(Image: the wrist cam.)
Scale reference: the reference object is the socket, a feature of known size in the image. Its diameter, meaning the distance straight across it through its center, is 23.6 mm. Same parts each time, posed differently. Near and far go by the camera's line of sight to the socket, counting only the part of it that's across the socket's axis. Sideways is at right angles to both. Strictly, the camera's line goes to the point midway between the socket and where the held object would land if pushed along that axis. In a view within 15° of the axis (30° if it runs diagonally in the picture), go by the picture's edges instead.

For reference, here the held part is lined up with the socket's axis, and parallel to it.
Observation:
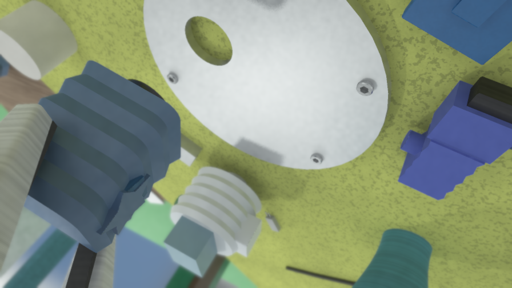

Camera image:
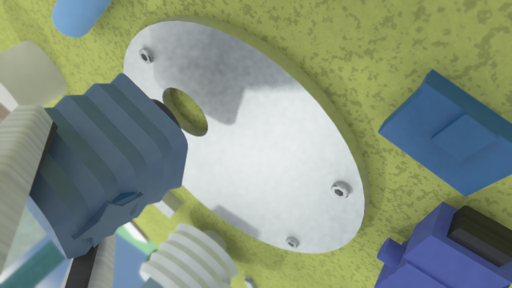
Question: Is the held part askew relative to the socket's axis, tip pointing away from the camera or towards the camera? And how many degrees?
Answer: 0°

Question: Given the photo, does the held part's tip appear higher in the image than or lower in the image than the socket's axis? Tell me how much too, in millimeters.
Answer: Higher, 1.1 mm

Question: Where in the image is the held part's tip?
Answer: (164, 126)

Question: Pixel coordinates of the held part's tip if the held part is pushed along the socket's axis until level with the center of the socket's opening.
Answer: (187, 107)

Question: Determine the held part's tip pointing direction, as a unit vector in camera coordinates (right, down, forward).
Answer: [0.66, -0.48, 0.58]

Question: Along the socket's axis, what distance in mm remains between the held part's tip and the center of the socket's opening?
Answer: 12.6 mm

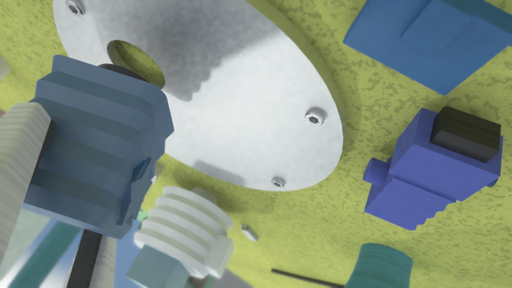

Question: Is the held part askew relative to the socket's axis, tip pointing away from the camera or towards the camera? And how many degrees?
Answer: Towards, 1°

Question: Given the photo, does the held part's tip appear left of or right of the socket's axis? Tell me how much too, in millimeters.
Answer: Right, 1.5 mm

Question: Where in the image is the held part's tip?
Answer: (127, 84)

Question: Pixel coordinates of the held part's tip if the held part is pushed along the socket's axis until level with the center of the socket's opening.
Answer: (140, 68)

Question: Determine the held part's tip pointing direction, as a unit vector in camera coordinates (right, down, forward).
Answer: [0.28, -0.87, 0.40]

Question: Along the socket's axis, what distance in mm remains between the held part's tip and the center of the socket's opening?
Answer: 8.2 mm

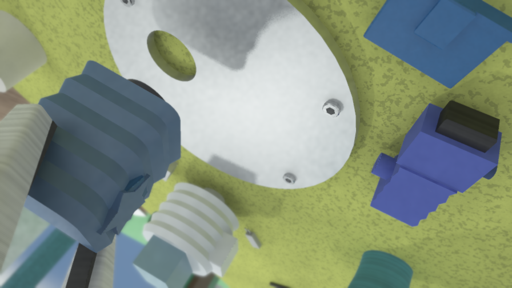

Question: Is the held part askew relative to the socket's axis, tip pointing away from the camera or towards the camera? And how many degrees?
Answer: Towards, 1°

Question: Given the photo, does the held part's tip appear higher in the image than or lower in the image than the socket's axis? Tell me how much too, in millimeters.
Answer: Lower, 6.2 mm

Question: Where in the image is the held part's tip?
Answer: (148, 103)

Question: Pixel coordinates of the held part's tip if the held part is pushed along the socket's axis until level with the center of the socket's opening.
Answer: (185, 65)

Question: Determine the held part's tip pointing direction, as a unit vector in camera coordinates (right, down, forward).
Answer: [0.47, -0.71, 0.53]

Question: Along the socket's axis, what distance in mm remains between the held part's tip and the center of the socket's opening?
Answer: 23.6 mm

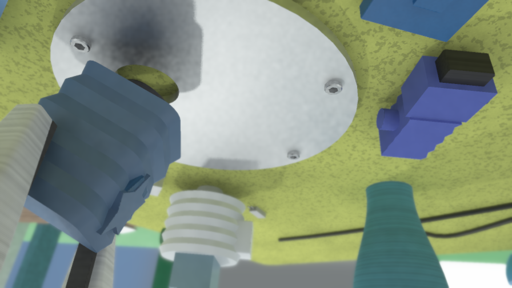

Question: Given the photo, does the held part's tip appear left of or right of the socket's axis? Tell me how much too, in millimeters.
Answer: Right, 2.0 mm

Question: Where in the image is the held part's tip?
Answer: (148, 103)

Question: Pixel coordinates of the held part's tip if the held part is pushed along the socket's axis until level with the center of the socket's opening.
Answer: (152, 88)

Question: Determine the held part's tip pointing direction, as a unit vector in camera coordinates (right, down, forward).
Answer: [0.47, -0.71, 0.53]

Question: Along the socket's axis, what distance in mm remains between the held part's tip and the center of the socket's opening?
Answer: 7.0 mm

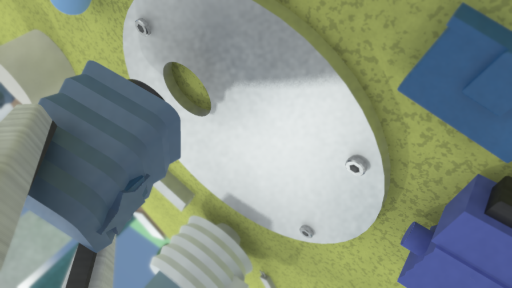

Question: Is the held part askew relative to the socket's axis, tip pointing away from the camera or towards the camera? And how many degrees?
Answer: Away, 3°

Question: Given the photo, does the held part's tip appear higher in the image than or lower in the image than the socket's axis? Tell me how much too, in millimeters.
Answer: Higher, 4.6 mm

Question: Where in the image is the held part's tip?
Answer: (148, 103)

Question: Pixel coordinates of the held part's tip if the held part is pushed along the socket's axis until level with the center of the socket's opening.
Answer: (173, 84)

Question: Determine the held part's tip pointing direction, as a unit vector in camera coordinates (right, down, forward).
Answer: [0.47, -0.71, 0.53]

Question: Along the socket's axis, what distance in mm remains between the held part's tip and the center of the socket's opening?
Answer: 12.8 mm

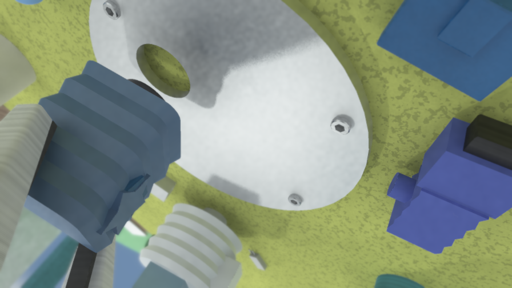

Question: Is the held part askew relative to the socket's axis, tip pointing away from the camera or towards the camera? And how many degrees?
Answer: Towards, 2°

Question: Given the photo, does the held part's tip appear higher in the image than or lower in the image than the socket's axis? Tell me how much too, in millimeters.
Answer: Lower, 4.0 mm

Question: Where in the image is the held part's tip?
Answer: (148, 103)

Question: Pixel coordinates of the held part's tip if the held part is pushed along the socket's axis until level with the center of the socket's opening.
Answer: (167, 84)

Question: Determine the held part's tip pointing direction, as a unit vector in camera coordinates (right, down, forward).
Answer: [0.47, -0.71, 0.53]

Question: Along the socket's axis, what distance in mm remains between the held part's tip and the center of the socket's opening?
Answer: 11.4 mm

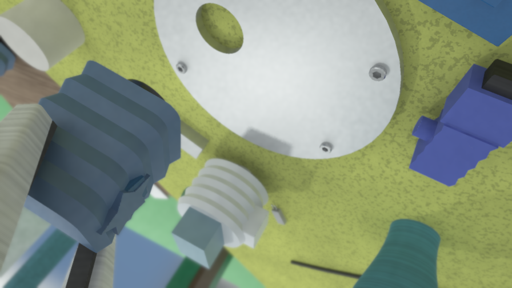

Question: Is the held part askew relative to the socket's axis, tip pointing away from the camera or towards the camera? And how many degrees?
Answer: 0°

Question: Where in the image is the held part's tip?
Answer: (148, 103)

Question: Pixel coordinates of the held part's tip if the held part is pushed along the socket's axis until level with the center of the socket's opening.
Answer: (215, 34)

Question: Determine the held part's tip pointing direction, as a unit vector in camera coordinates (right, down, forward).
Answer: [0.47, -0.71, 0.53]

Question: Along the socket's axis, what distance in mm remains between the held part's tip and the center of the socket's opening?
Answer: 46.1 mm
